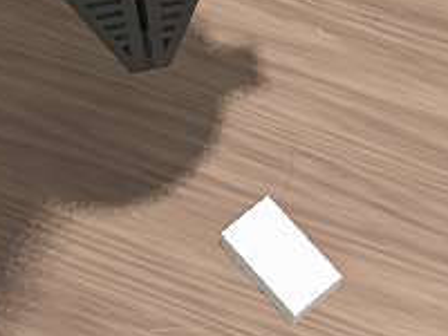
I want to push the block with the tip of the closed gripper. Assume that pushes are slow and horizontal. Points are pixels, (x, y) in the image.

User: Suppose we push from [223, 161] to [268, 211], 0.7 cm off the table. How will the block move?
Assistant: It slides, and turns clockwise by about 20° (seen from above).
